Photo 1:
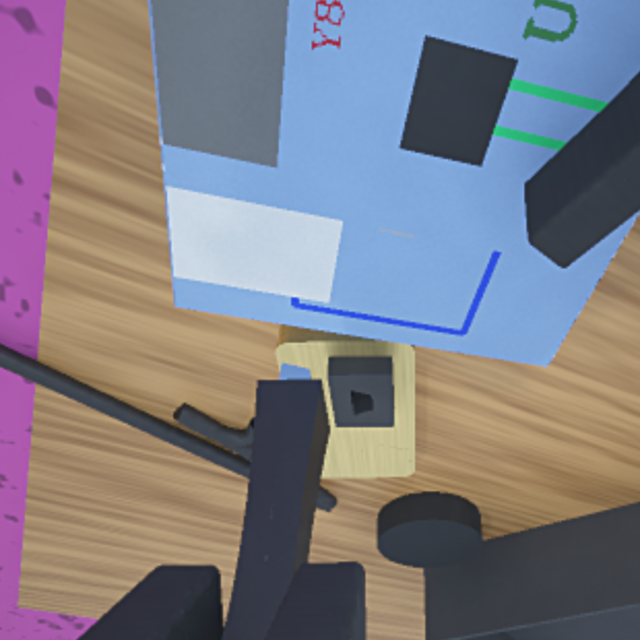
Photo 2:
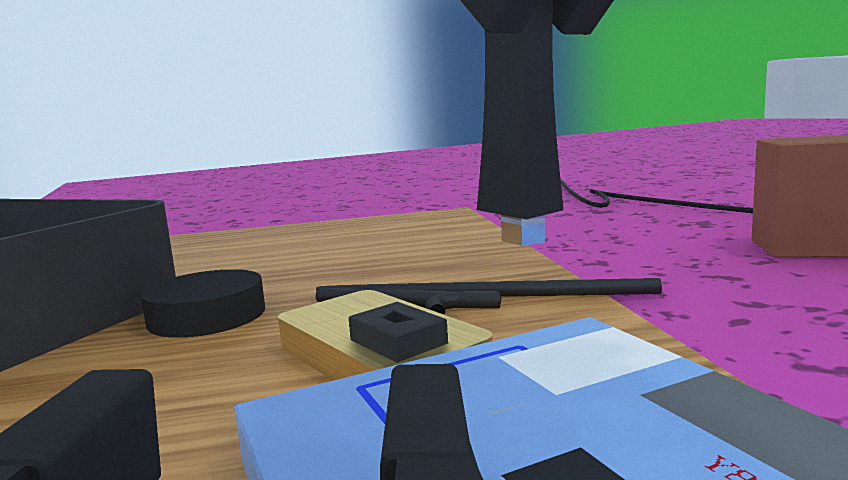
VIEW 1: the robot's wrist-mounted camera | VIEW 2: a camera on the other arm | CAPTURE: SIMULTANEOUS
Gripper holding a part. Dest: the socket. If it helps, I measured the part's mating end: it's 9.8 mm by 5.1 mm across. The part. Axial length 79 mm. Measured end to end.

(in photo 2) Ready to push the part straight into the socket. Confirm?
No. Shift the part 30 mm left and 22 mm away from the camera. Then push it straight in.
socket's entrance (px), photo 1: (362, 403)
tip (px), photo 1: (299, 379)
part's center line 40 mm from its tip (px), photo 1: (273, 567)
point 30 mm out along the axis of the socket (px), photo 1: (358, 502)
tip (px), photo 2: (519, 241)
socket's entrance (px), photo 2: (396, 316)
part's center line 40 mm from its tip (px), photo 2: (518, 48)
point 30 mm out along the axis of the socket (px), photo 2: (387, 203)
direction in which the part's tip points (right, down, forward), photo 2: [0.04, 0.97, 0.24]
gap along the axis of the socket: 24 mm
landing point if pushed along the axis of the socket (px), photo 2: (522, 343)
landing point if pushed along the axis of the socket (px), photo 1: (309, 298)
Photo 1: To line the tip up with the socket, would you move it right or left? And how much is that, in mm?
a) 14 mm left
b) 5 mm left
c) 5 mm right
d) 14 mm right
d
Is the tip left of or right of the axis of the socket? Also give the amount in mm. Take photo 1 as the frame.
left, 14 mm
